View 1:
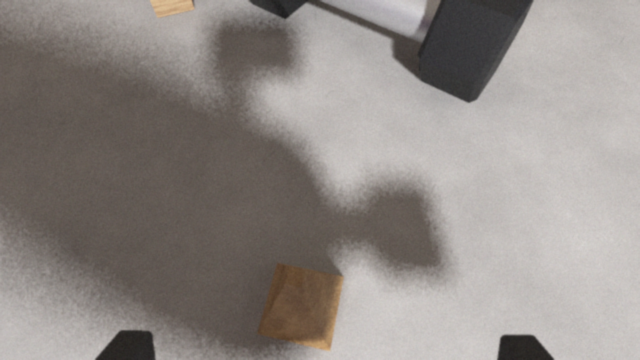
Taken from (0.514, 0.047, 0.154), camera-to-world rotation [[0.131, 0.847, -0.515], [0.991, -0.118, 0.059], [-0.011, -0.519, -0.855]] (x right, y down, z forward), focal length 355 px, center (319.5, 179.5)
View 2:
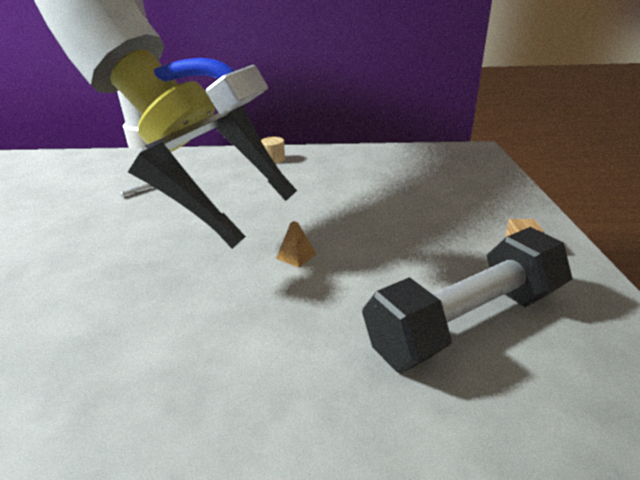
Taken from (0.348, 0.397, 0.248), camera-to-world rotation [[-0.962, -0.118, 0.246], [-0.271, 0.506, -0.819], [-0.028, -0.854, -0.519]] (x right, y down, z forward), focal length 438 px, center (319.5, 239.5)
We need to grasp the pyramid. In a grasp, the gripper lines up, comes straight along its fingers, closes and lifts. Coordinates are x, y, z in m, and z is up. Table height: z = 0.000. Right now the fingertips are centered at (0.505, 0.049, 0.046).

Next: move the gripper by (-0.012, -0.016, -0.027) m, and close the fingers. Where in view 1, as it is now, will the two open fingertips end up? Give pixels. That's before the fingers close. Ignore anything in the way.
(145, 330) and (406, 333)

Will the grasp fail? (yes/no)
yes
